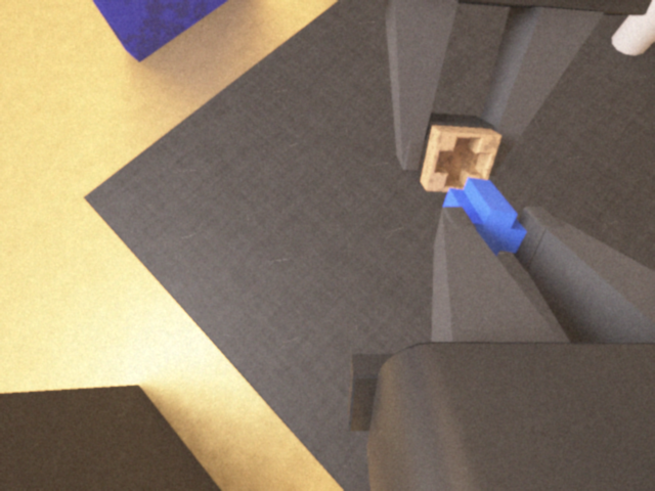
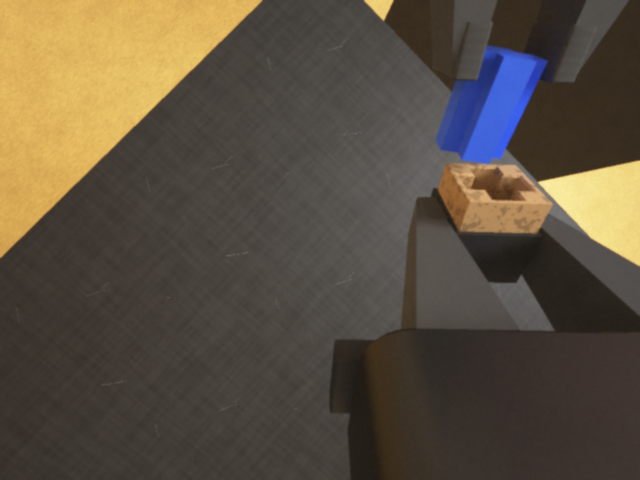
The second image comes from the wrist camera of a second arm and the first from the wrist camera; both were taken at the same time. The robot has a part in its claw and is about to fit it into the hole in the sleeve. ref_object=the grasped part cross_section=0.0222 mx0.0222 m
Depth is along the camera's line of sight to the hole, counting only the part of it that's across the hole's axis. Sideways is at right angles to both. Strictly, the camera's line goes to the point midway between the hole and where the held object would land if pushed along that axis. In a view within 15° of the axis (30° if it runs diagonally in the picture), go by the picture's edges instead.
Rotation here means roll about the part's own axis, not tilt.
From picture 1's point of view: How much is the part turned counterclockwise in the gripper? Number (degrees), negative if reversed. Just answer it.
-7
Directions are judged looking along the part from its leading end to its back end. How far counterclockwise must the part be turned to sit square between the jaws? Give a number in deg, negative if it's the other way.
-7
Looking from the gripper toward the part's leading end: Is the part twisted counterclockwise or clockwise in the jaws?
Clockwise
